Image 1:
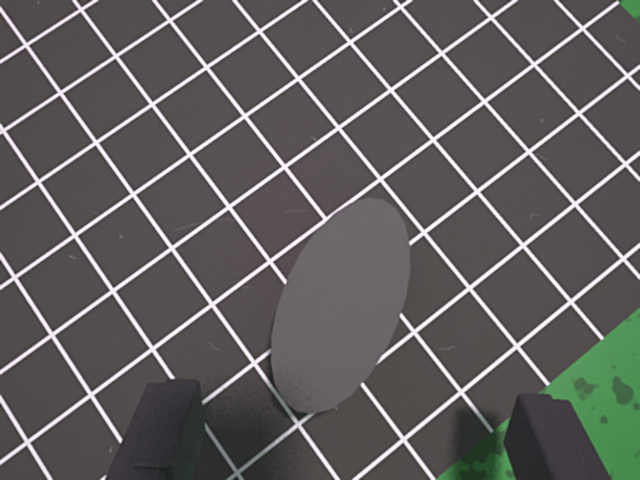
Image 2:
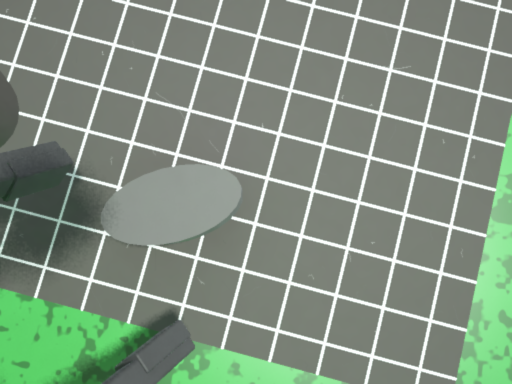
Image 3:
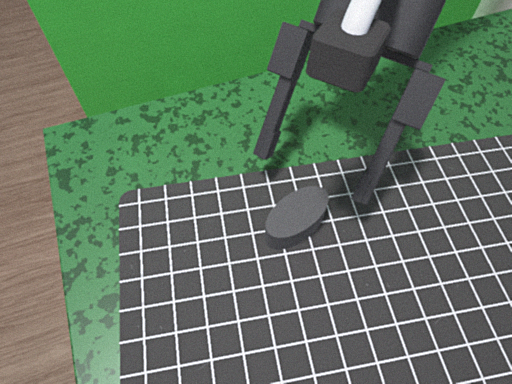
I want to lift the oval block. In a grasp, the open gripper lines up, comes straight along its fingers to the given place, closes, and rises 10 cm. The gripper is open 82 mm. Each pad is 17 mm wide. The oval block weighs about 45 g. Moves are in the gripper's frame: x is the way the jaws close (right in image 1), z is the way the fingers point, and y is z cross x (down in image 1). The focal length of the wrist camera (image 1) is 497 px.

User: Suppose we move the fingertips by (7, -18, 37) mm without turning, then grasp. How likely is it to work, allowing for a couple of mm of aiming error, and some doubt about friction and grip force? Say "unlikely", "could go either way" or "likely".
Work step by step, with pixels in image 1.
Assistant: Open fingertips: (249, 274) and (509, 284)
Their height above the table: 21 mm
Way in: clear.
The fingers overlap it by 14 mm from their tips.
Width at the pads: 37 mm
Once gripped, the pads press on it head-on.
Weight: about 45 g
Center of mass: (340, 303)
The pads can hold that.
Answer: likely

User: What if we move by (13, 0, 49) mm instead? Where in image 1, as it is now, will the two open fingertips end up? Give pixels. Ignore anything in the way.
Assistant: (271, 299) and (504, 308)

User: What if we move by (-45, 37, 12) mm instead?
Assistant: (85, 451) and (335, 462)

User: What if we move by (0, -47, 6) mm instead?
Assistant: (191, 242) and (544, 256)

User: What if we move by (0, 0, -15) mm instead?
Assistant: (188, 454) and (528, 469)
